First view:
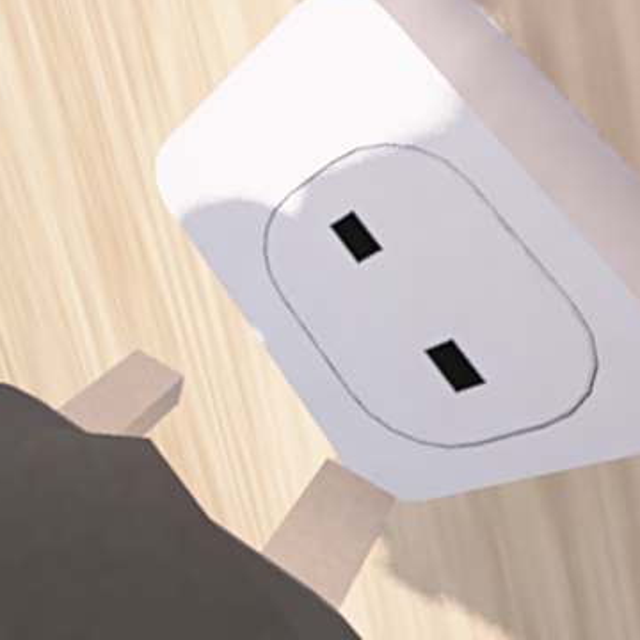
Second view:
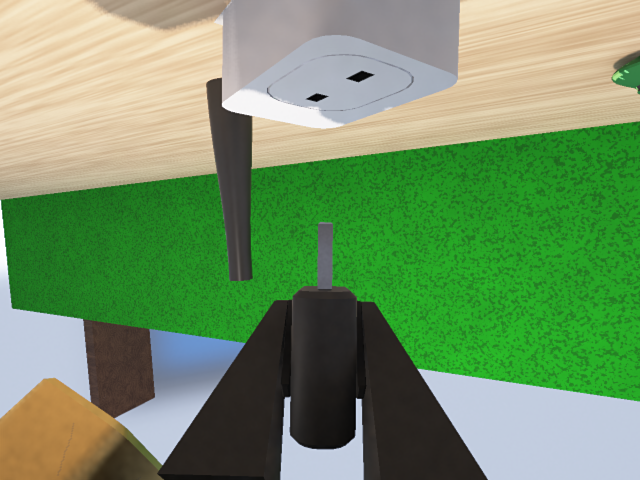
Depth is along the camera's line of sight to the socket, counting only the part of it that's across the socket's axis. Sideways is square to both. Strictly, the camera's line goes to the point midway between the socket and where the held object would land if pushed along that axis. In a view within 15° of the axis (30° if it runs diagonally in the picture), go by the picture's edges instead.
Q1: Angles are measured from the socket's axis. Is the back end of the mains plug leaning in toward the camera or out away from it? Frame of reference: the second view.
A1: toward

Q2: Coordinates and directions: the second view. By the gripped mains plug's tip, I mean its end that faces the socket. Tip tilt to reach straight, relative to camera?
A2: 6° toward the camera.

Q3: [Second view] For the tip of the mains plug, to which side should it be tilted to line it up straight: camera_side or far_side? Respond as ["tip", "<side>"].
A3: ["tip", "camera_side"]

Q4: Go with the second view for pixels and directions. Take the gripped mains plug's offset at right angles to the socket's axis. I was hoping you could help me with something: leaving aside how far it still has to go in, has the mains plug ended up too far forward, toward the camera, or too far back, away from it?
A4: forward

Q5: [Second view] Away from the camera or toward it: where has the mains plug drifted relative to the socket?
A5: Toward it

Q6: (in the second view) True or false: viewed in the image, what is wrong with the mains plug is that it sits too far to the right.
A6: False

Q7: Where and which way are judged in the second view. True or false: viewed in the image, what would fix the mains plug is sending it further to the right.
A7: True
